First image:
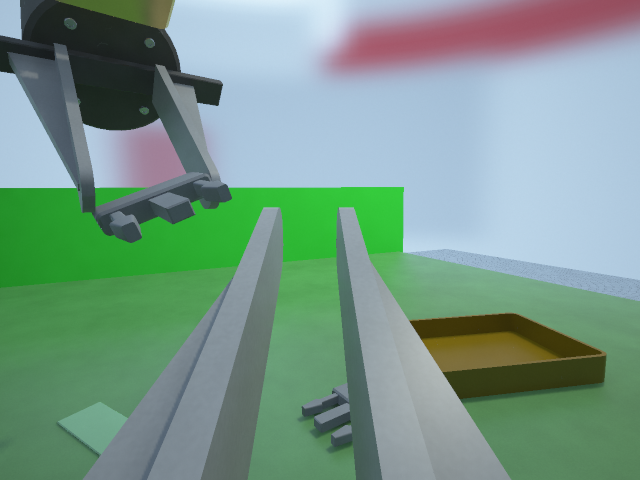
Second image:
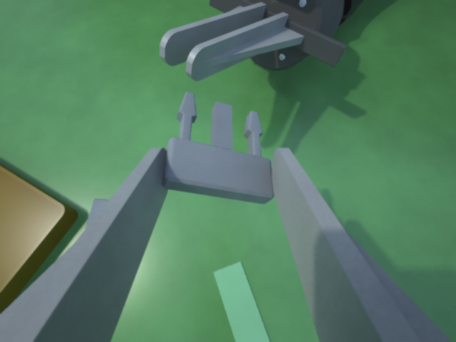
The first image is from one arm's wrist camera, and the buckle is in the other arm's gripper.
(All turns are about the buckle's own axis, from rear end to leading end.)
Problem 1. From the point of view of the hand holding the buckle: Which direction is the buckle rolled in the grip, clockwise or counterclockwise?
clockwise

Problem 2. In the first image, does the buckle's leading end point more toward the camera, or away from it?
toward

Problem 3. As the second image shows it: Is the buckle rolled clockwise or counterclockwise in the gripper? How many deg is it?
clockwise, 21.7 degrees
